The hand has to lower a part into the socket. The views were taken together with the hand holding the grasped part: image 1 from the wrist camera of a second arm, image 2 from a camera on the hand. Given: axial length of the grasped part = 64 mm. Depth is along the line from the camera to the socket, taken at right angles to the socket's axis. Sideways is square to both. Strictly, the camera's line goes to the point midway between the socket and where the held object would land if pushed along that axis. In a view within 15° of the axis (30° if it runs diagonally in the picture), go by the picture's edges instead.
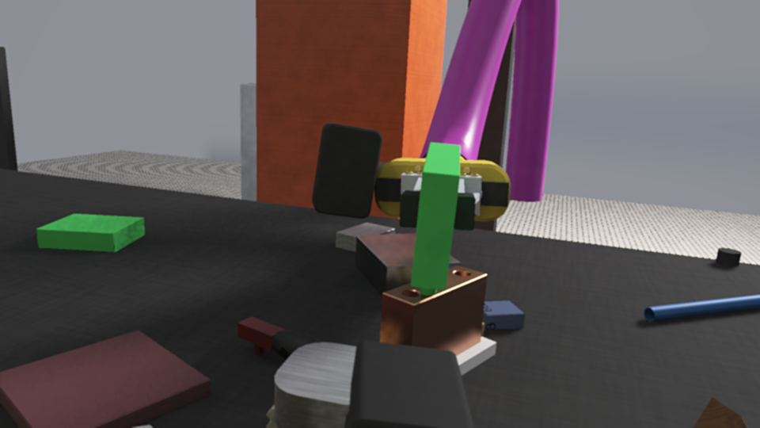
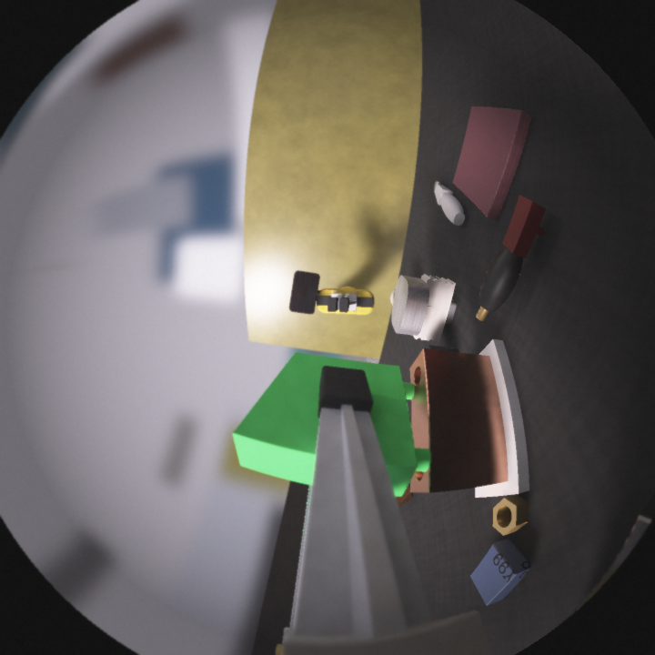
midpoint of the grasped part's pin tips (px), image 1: (430, 273)
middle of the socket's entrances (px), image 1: (438, 282)
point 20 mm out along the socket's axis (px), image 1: (440, 246)
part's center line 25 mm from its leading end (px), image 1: (435, 230)
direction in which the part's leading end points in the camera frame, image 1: [-0.07, 0.94, 0.33]
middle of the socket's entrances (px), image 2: (419, 420)
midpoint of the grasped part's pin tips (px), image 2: (419, 420)
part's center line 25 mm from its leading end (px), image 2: (361, 414)
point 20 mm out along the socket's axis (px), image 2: (377, 417)
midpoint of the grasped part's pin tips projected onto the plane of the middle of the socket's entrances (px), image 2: (425, 420)
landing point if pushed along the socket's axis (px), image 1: (429, 278)

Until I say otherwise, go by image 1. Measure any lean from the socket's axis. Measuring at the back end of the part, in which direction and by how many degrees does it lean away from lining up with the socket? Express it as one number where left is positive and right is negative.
-2.1°

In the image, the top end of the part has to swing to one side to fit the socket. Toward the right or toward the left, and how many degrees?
Toward the left, 2.1°

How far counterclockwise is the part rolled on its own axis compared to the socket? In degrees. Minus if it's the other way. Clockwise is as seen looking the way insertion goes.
34.3

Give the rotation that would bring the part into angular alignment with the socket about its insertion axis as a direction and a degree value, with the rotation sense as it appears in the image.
clockwise 34.3 deg

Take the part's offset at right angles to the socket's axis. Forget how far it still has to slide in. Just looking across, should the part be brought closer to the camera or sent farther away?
closer

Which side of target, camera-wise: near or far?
Far.

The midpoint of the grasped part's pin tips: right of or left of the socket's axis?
left

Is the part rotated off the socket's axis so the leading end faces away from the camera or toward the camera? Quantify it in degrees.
away, 5.8°

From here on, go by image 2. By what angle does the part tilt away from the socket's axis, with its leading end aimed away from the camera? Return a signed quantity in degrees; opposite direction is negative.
-5.9

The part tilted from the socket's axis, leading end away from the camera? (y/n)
no
